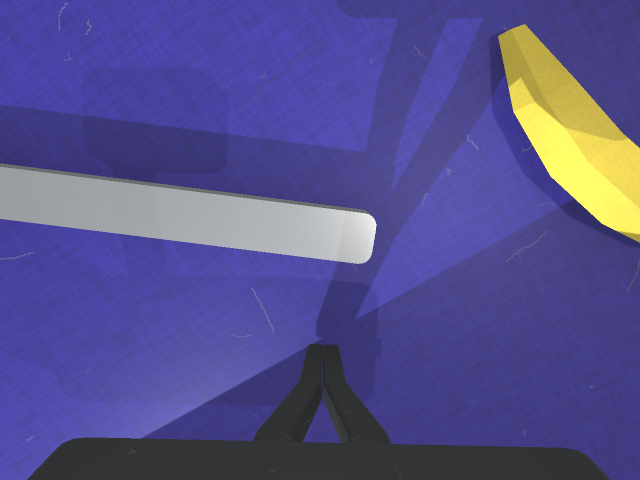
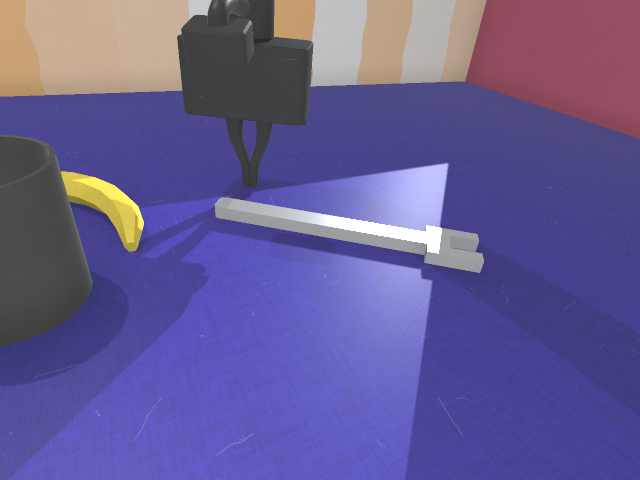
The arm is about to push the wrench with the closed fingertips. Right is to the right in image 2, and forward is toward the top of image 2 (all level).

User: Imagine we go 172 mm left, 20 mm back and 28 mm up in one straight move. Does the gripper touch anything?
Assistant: No
